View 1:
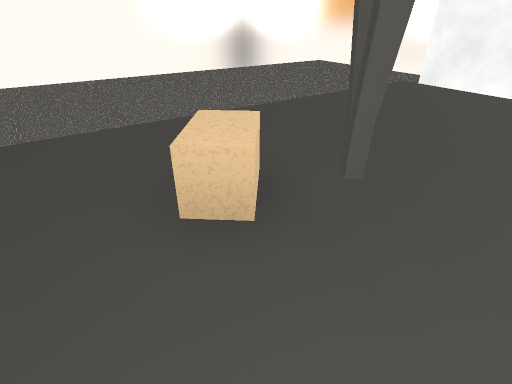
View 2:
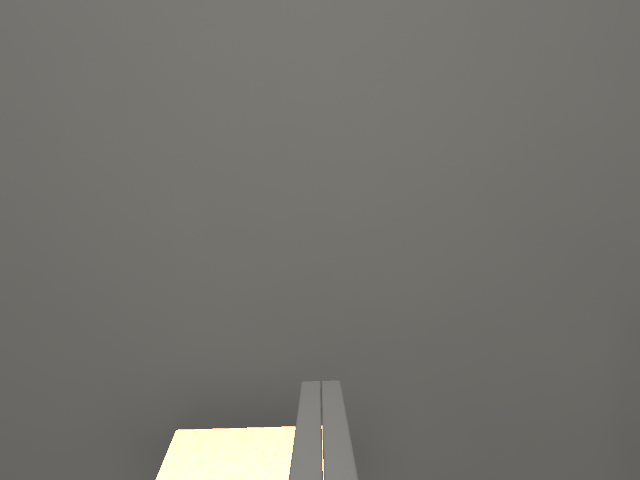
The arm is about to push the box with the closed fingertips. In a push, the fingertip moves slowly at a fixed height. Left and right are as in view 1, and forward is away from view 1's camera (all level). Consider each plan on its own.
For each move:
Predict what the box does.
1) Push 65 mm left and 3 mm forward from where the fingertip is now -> It slides, and turns clockwise by about 25° (seen from above).
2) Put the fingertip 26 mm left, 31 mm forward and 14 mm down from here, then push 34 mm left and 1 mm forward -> It slides along with almost no turn.
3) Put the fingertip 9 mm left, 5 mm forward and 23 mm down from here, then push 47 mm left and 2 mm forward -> It slides, and turns clockwise by about 15° (seen from above).
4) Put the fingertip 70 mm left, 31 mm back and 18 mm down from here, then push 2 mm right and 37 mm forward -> It slides along with almost no turn.
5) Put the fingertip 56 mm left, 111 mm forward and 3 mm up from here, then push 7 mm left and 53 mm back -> It slides along with almost no turn.
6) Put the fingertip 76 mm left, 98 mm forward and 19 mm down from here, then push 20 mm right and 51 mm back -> It slides, and turns clockwise by about 15° (seen from above).
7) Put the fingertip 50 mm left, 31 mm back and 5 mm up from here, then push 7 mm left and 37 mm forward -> It slides along with almost no turn.
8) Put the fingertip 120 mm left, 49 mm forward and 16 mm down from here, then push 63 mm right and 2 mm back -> It slides, and turns clockwise by about 35° (seen from above).
